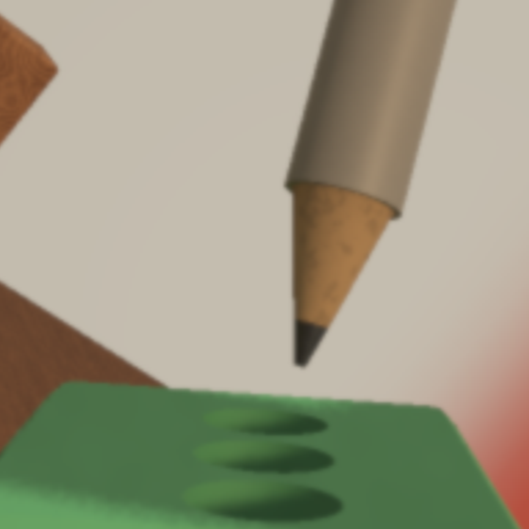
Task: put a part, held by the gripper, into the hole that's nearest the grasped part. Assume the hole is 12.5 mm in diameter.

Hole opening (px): [264, 456]
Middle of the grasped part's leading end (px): [299, 366]
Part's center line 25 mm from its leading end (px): [371, 90]
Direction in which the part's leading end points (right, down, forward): [-0.25, 0.96, -0.12]
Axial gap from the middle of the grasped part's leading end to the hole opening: 8.6 mm
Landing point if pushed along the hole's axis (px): [292, 464]
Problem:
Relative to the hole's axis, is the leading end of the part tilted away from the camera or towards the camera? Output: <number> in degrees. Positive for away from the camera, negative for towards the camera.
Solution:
-14
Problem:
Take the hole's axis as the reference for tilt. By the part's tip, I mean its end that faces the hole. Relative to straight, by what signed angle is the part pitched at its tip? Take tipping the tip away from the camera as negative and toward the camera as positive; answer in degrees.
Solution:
+14°
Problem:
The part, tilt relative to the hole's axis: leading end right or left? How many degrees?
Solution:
Left, 10°
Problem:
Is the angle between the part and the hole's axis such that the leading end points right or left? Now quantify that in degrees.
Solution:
Left, 10°
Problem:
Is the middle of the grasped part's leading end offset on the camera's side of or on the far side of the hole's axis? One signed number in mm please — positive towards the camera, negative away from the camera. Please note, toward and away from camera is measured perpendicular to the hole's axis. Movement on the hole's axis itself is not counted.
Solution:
2.6
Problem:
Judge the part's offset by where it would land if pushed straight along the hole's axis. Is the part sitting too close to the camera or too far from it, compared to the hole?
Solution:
Too close
